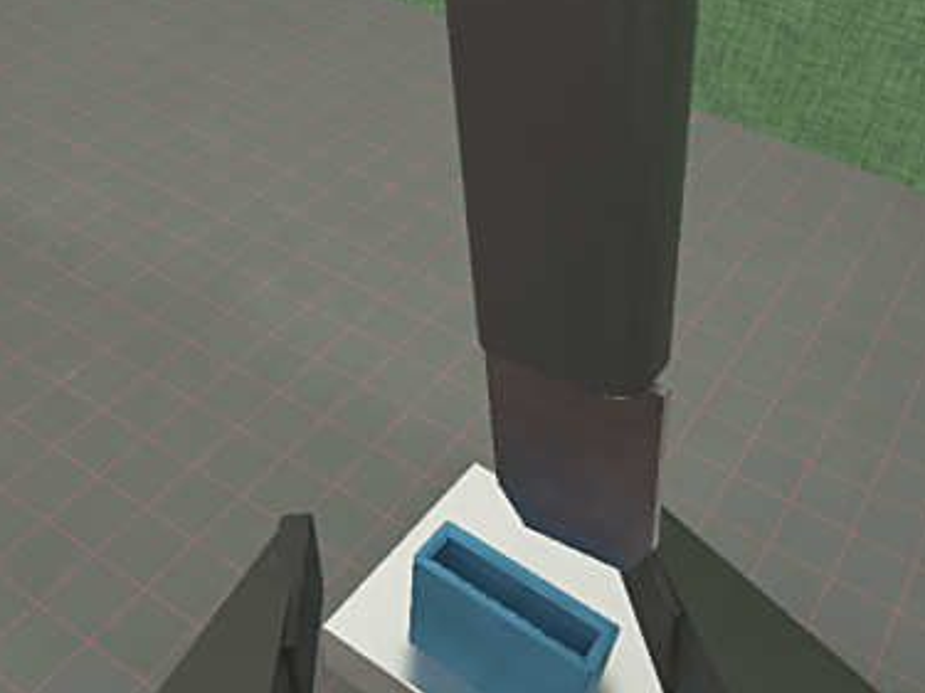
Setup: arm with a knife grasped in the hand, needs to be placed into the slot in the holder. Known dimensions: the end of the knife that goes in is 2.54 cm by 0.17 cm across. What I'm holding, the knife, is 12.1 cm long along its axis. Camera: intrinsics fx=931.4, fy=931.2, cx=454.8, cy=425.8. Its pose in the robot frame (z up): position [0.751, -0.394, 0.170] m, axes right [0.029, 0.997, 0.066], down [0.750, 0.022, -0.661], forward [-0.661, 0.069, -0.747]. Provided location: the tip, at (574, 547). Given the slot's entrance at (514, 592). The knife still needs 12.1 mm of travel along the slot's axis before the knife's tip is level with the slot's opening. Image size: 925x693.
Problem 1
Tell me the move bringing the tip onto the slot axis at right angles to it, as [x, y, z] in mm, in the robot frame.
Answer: [0.4, -7.6, 0.0]

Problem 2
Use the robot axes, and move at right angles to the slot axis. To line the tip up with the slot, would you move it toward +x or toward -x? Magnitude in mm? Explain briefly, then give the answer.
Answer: Move to the right ≈ -7.1 mm, along [0.29, 0.96, 0.00]
Move away from the viewer ≈ -2.6 mm, along [-0.96, 0.29, 0.00]
x: -7.1 × 0.29 + -2.6 × -0.96 = 0.4 mm
Answer: +x, 0.4 mm

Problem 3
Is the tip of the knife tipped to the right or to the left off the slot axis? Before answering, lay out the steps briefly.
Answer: Tip at (574, 547)
50 mm back along its center line: (570, 264)
If it were straight, that would be at (648, 288)
The difference has a component of 81.6 px to the left
At about 9.11 px/mm, that's 81.6 / 9.11 = 9.0 mm
Its top leans asin(9.0 / 50) = 10° that way, so its tip points to the right
Answer: Right

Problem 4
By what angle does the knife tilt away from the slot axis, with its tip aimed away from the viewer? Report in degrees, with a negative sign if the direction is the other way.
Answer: -3

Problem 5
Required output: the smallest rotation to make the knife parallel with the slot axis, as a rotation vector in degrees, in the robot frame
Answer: [-9, 5, 0]

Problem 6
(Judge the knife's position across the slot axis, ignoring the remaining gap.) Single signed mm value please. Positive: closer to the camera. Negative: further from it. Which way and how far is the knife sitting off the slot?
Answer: -2.6

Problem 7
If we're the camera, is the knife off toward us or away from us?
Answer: away from us

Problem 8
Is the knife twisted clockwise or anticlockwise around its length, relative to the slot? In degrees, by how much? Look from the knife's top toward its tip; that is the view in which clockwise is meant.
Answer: 0 degrees

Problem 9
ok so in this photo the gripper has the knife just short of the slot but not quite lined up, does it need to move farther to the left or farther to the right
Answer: farther to the left

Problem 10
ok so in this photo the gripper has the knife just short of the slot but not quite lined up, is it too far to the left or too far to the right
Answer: too far to the right

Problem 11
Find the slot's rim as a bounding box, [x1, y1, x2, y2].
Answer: [430, 533, 603, 655]

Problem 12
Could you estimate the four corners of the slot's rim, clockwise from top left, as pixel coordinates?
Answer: (449, 533), (603, 629), (585, 655), (430, 555)

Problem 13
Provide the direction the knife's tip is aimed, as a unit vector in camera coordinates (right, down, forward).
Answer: [0.10, 0.72, 0.68]

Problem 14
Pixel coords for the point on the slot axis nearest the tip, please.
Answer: (524, 548)

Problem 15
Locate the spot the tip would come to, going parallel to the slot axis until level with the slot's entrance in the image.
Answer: (562, 590)
